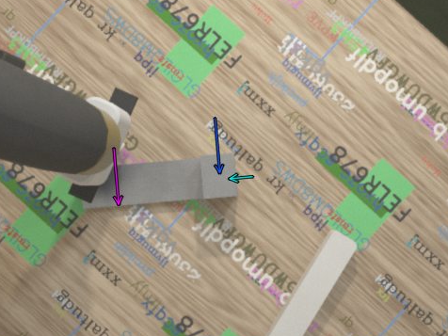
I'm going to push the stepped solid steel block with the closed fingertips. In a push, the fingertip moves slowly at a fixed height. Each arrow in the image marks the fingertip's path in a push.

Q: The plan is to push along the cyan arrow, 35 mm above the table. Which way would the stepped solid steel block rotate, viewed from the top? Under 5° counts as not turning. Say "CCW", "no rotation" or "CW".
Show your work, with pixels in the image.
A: The push goes from [252, 176] to [229, 178].
In the image, it goes mostly left.
The center of mass is at [184, 179].
The push's line passes through the center of mass.
Pushing left, through the center of mass, slides it with almost no turn.
Answer: no rotation
